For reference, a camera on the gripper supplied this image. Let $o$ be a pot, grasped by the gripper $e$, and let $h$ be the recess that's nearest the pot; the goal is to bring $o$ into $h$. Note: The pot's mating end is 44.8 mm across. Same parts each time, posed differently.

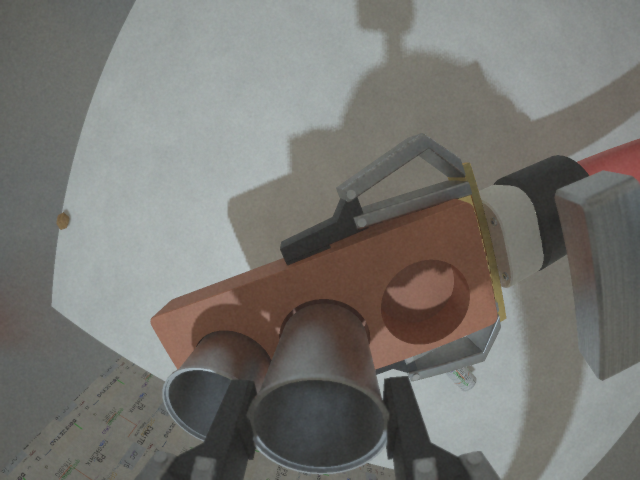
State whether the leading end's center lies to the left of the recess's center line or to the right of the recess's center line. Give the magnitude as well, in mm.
0 mm
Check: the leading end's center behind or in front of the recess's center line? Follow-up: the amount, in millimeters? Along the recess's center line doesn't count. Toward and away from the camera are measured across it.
0 mm
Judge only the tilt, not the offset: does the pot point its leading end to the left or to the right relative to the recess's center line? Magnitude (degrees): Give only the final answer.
0°

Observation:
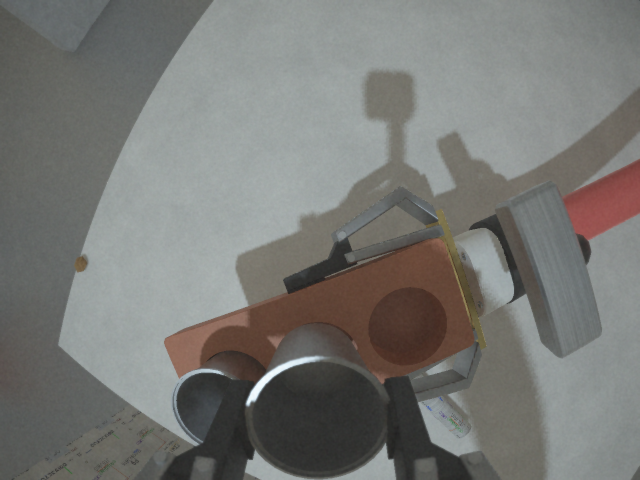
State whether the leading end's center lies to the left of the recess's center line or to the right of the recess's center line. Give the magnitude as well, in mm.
2 mm left
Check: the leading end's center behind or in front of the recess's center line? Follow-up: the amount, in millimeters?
6 mm in front
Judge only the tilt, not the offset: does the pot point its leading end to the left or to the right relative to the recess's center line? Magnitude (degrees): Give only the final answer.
5° left

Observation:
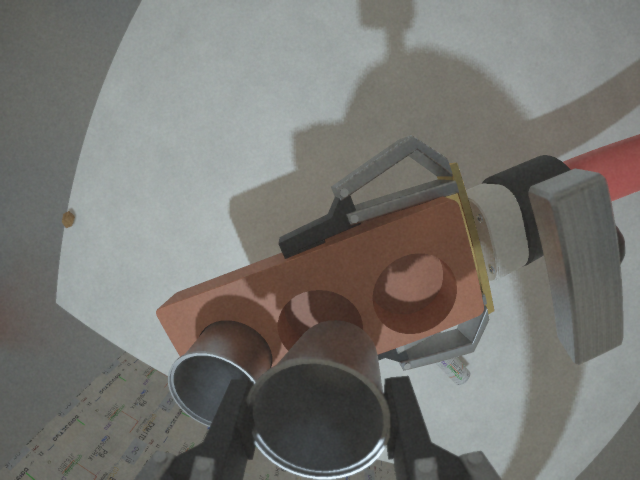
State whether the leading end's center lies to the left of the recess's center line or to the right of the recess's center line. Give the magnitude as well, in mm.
9 mm right
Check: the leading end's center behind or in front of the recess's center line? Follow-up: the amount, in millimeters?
10 mm behind
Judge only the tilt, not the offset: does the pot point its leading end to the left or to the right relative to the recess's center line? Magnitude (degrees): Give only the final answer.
7° right

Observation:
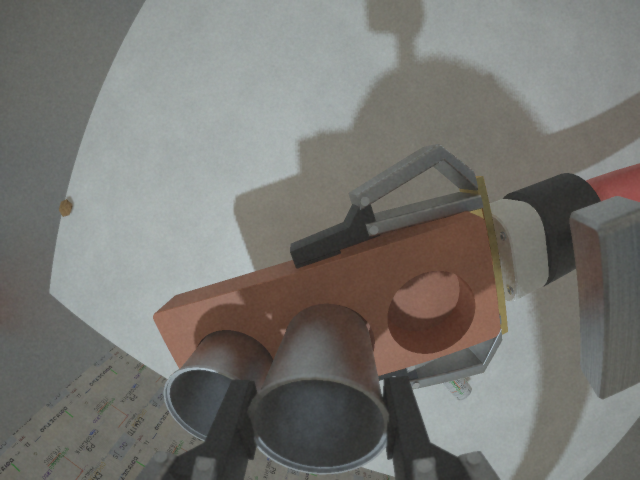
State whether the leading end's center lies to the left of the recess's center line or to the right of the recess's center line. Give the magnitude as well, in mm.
1 mm left
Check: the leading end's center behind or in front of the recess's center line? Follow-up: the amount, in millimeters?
2 mm in front
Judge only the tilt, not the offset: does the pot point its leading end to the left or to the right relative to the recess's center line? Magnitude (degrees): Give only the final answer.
1° right

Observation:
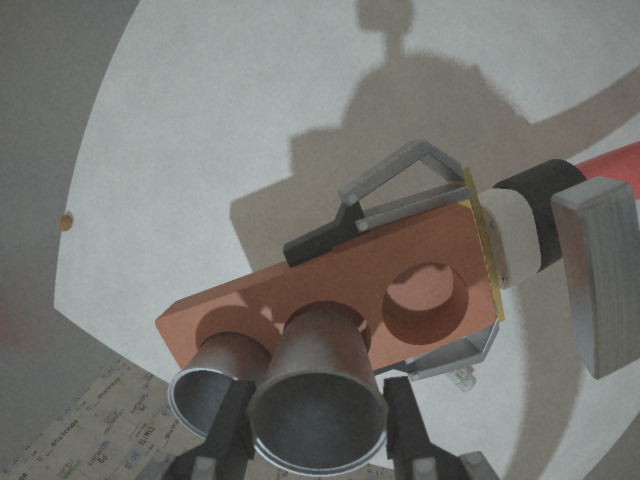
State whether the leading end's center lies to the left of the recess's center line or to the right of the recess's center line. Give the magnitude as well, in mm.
2 mm left
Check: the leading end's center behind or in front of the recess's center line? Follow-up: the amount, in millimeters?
2 mm behind
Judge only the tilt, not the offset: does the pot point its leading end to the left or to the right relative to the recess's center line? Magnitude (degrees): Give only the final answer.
1° left

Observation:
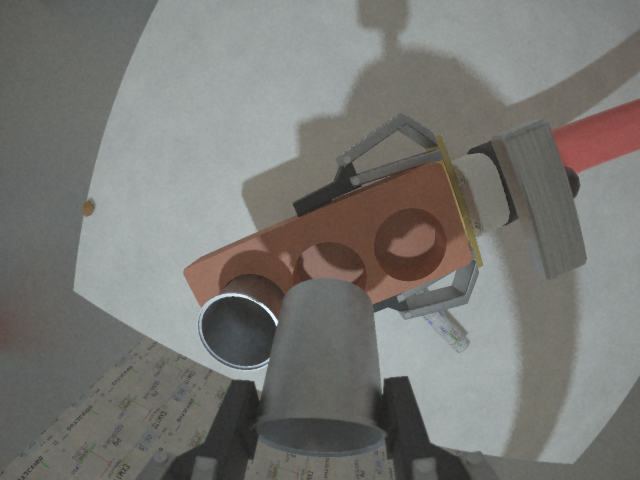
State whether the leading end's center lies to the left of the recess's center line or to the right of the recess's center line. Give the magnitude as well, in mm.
0 mm
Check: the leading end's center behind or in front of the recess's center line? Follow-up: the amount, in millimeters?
3 mm in front
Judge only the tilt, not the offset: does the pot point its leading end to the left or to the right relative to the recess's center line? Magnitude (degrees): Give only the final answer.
0°

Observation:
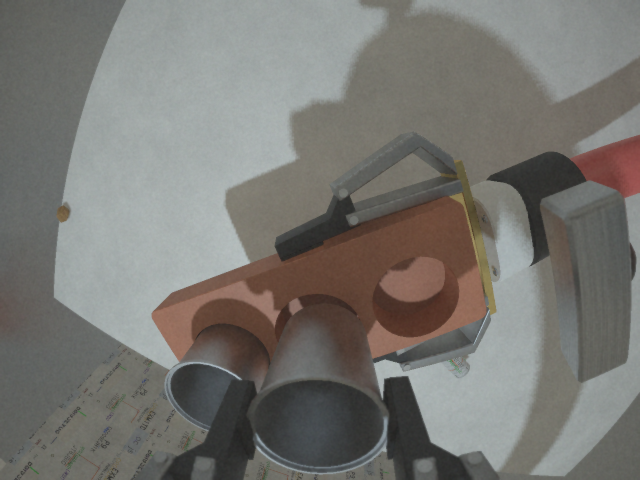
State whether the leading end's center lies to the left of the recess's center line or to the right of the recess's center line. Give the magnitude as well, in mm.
4 mm right
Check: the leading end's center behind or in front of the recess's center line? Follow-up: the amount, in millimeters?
1 mm in front
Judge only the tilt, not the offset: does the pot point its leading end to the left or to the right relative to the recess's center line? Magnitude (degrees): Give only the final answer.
0°
